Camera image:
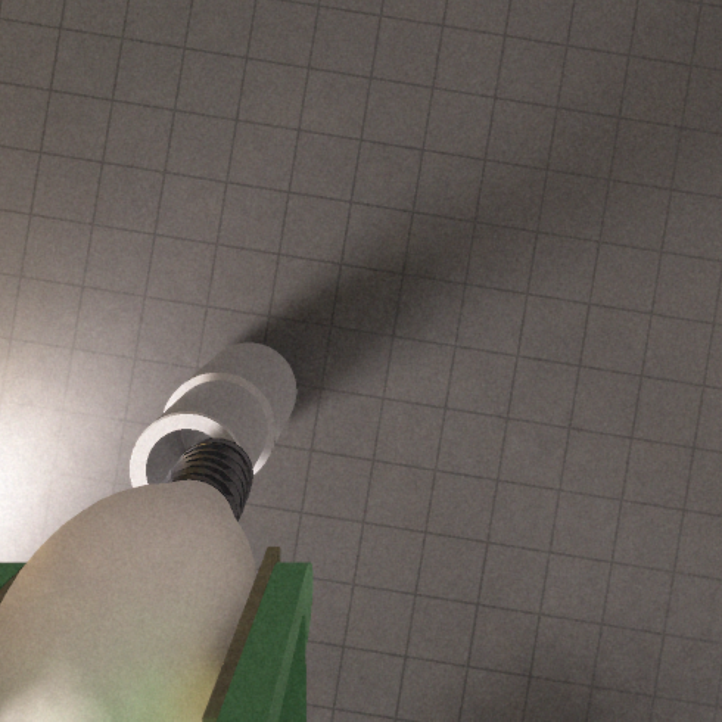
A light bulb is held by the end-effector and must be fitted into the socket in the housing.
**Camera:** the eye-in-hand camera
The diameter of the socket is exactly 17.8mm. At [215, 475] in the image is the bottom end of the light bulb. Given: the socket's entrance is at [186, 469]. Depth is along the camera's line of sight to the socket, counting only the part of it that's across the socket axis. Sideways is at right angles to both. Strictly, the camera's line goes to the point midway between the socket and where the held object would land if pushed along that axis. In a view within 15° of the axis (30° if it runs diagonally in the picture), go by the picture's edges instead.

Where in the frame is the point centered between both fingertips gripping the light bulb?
[162, 581]
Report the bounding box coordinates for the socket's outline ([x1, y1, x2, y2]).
[145, 428, 227, 511]
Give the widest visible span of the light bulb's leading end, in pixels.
75 px
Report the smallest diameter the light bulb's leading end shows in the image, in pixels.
71 px
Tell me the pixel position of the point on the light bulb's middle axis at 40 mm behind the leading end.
[123, 640]
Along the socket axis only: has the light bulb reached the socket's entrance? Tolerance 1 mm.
Yes
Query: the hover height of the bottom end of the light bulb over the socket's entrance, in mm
0.7 mm
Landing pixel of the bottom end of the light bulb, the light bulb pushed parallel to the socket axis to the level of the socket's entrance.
[216, 473]
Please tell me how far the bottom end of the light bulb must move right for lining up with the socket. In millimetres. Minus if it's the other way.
-5.6
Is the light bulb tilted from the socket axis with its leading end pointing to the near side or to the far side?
Far side
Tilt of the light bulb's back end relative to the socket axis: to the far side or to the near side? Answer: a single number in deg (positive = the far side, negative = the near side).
-3
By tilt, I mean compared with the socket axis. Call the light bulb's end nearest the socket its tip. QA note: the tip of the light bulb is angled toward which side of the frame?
Left
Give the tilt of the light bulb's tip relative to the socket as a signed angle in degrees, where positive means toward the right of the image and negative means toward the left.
-3°
